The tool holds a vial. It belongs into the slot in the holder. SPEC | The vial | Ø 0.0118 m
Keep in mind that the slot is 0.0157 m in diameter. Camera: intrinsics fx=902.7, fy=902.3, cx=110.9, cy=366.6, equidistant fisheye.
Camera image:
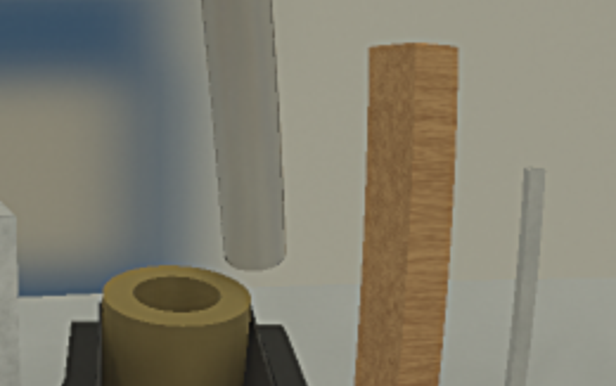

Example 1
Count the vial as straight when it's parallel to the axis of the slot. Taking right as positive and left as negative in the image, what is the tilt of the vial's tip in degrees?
7°
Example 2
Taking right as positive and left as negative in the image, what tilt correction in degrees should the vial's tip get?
-7°
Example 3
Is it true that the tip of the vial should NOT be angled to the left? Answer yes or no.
no
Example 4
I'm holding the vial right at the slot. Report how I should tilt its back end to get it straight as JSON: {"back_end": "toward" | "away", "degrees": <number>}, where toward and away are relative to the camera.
{"back_end": "away", "degrees": 6}
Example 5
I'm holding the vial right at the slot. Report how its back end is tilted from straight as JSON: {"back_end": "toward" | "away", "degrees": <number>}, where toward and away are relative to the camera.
{"back_end": "toward", "degrees": 6}
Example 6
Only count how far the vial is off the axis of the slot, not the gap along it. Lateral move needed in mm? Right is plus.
-13.7 mm
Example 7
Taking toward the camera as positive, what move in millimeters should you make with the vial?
11.9 mm
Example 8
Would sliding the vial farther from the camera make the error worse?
Yes
